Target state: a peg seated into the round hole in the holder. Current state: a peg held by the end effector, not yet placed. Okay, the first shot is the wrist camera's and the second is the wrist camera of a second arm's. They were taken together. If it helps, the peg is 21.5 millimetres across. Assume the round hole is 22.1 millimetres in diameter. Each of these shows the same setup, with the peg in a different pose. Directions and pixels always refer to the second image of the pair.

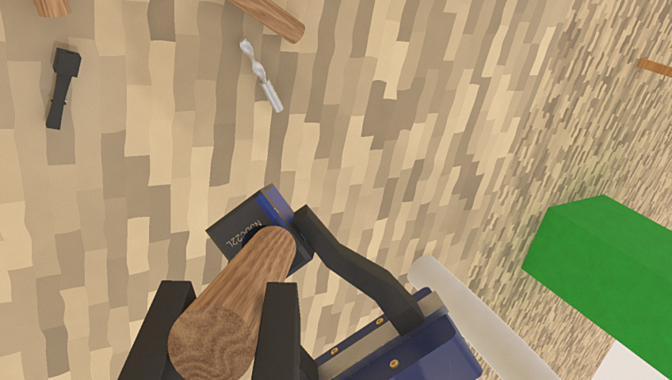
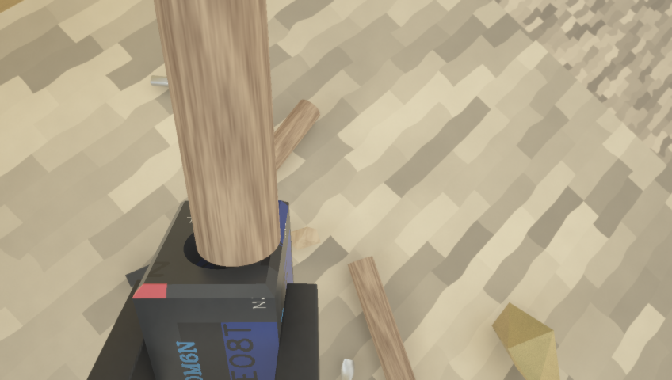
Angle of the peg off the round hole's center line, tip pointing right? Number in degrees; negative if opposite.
-0.6

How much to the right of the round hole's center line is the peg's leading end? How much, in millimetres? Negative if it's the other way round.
3.4

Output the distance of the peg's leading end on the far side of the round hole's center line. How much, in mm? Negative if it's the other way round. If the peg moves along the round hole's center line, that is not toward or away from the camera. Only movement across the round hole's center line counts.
-3.5

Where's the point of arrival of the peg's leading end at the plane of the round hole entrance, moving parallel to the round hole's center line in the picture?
(240, 248)

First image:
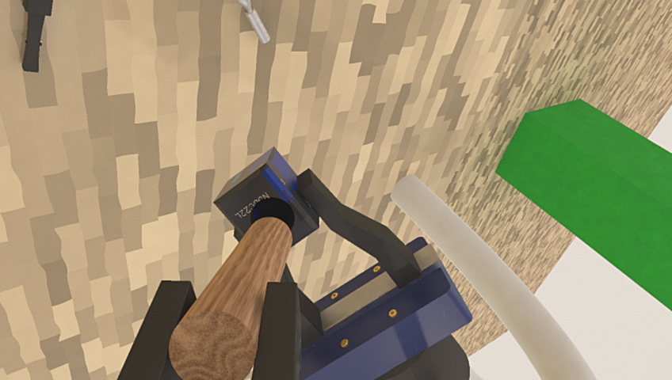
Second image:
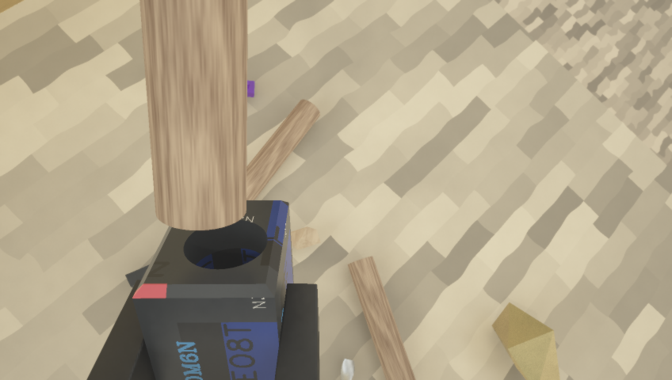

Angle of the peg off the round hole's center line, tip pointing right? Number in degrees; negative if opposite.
-6.6

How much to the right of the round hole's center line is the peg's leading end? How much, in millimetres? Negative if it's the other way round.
-4.6

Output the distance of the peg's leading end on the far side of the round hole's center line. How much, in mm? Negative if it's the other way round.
-3.1

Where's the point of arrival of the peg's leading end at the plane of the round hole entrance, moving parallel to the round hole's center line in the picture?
(209, 252)

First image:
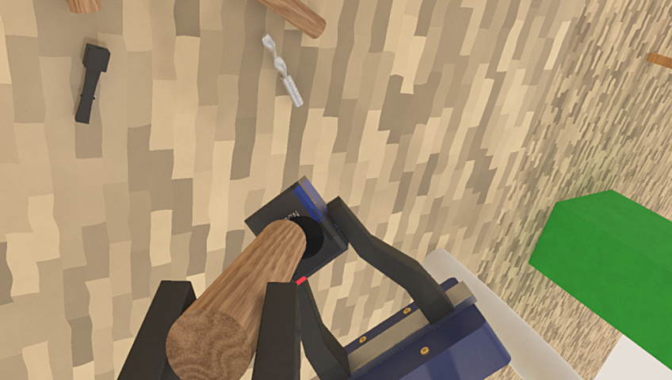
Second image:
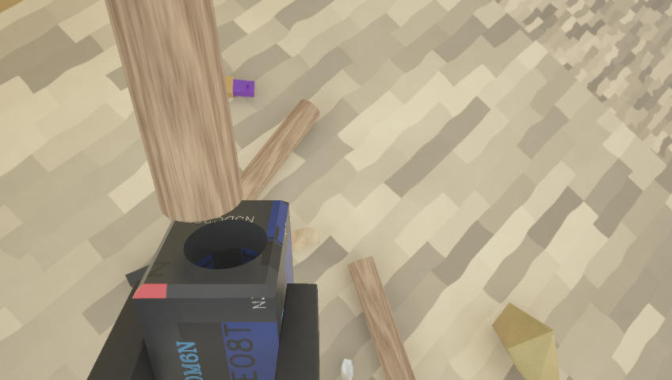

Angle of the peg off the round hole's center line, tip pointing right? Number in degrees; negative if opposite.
2.0

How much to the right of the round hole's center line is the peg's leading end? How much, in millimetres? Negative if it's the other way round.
-4.3

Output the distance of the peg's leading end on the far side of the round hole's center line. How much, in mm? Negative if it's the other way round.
6.1

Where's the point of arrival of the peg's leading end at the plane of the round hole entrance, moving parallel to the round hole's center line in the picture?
(208, 232)

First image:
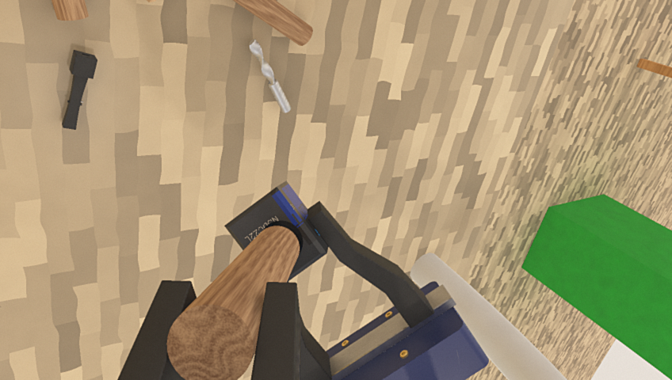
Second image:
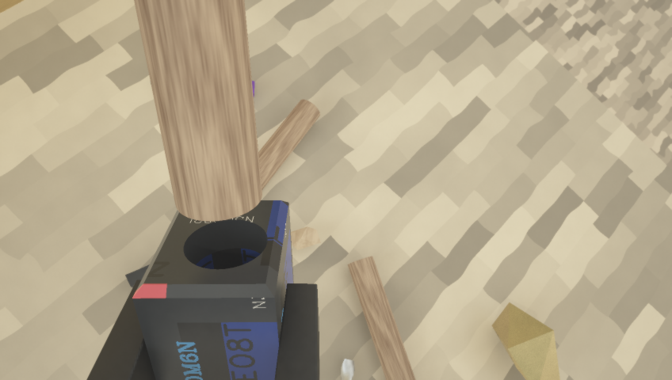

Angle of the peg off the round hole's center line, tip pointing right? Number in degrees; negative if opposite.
0.0

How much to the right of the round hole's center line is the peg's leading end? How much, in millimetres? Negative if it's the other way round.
0.0

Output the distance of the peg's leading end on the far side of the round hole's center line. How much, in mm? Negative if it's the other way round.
0.0

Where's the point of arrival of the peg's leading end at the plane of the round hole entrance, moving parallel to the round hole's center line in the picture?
(226, 242)

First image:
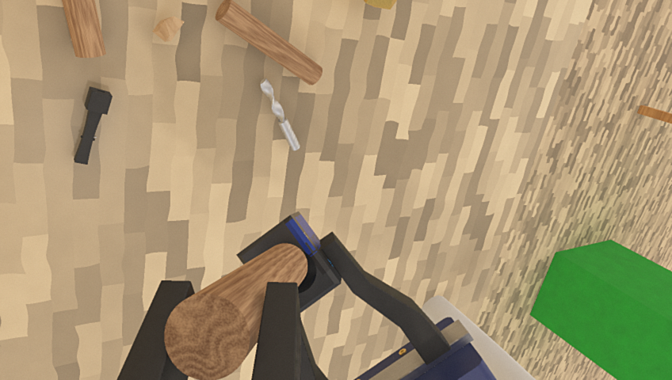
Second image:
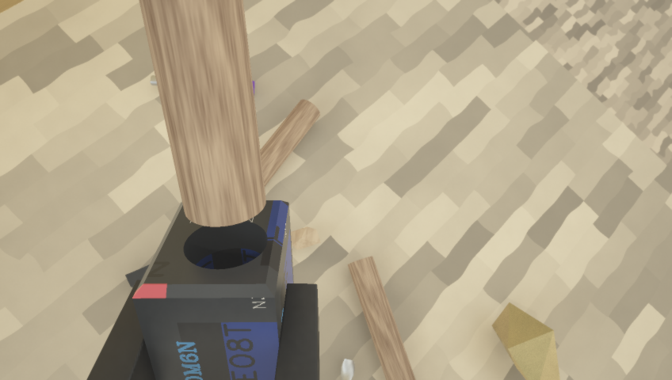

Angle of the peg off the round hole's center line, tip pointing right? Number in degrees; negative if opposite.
1.1

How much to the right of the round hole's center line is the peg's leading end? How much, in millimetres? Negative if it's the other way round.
1.3

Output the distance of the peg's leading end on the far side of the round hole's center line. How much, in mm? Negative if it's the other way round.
5.1

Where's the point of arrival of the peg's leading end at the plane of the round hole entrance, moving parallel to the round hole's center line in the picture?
(229, 231)
